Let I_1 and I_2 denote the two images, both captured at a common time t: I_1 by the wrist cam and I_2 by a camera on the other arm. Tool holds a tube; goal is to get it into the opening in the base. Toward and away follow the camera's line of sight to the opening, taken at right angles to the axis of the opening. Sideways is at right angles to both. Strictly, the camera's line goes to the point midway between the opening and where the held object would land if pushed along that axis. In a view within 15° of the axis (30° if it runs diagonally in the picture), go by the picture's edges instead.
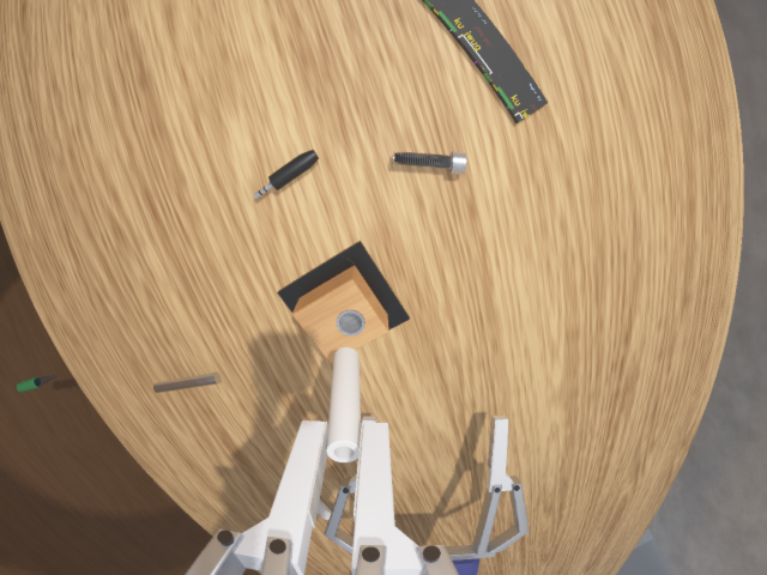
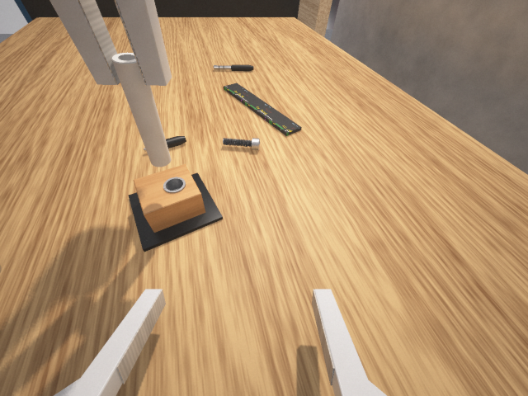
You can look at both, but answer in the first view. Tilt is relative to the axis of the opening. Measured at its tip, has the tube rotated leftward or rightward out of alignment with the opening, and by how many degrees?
Leftward, 3°
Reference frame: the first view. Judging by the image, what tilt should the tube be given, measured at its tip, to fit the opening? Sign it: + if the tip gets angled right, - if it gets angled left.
3°
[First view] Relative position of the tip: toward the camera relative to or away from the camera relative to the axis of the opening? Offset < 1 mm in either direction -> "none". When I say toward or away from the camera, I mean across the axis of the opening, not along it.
Away
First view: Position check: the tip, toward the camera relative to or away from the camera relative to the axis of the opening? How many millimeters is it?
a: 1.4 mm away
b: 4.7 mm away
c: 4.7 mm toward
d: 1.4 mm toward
b
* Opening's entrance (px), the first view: (350, 323)
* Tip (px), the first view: (346, 357)
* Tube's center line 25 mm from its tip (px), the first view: (345, 390)
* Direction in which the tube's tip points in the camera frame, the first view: [-0.07, -0.40, 0.92]
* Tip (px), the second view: (161, 160)
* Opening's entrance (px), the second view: (174, 184)
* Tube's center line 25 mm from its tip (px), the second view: (149, 126)
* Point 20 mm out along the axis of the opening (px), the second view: (167, 164)
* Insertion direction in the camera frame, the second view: [-0.05, 0.65, 0.76]
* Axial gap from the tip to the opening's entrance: 27.0 mm
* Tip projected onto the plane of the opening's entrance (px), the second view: (171, 188)
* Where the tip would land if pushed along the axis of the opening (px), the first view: (349, 330)
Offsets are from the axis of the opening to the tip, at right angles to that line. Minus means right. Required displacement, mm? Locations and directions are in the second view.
-2.7 mm
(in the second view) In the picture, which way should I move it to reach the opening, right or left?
right
